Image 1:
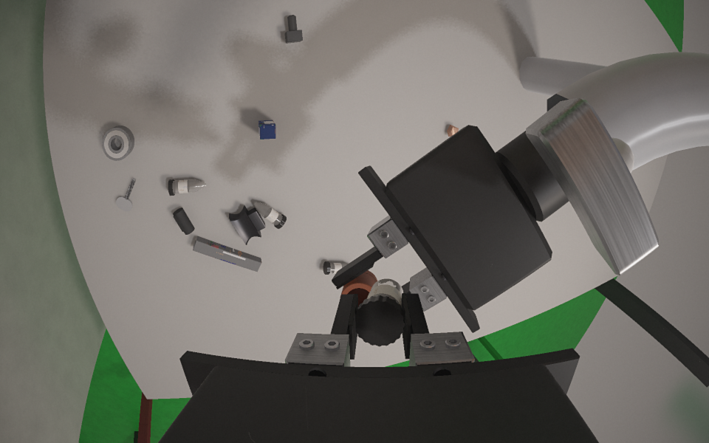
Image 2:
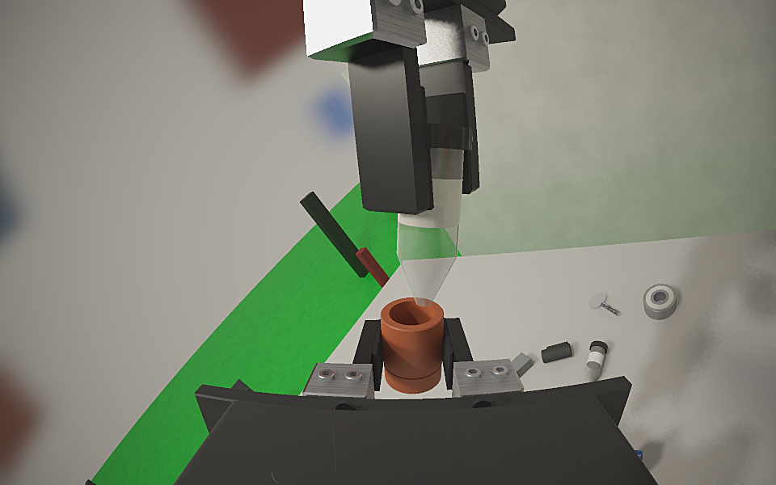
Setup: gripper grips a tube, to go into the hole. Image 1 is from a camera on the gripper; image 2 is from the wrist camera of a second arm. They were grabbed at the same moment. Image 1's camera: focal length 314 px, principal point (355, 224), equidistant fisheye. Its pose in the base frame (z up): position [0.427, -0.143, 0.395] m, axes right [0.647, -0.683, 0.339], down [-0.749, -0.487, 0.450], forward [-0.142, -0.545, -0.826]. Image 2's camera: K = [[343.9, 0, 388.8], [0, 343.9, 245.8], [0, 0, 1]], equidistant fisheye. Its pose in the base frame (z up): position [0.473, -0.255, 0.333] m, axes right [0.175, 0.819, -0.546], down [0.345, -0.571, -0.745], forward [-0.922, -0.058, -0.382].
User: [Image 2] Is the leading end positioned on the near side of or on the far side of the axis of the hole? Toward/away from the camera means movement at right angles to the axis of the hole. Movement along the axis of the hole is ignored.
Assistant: Near side

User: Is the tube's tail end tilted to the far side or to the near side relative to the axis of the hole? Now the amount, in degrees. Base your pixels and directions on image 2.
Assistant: 6° to the far side

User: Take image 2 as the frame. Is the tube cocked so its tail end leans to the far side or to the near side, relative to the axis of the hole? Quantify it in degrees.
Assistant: 6° to the far side

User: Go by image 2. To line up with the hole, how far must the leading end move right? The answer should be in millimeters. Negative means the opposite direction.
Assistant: -4

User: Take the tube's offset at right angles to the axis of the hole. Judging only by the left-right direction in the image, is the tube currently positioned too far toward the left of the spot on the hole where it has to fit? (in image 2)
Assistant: No
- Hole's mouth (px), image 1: (359, 301)
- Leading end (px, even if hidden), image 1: (389, 284)
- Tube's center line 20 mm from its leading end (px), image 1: (385, 298)
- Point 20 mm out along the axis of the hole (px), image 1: (357, 314)
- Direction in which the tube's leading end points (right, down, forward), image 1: [0.19, -0.14, 0.97]
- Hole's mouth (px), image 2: (412, 312)
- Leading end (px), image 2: (423, 303)
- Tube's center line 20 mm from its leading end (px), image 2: (427, 235)
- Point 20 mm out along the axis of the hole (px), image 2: (410, 263)
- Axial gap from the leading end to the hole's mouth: 18 mm
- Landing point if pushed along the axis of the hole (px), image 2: (423, 352)
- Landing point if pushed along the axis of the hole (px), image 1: (388, 275)

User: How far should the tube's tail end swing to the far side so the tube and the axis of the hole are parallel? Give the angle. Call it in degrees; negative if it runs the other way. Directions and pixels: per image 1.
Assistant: 0

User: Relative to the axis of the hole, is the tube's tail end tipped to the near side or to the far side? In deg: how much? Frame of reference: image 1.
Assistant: 0°
